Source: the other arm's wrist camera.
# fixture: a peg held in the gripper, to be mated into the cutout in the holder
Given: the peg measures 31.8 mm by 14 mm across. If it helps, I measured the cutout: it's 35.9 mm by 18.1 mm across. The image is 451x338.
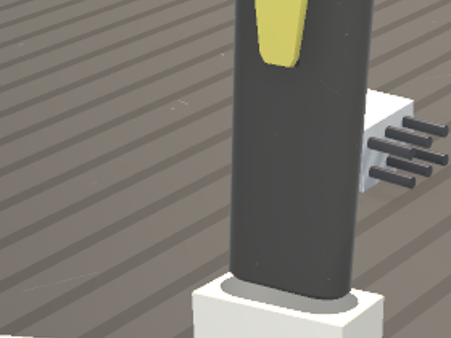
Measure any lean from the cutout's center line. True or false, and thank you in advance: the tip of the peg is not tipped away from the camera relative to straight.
True
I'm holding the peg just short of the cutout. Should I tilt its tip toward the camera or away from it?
Away from the camera.
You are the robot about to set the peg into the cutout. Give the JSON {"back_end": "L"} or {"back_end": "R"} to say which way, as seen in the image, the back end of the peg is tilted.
{"back_end": "R"}
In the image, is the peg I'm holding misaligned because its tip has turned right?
No
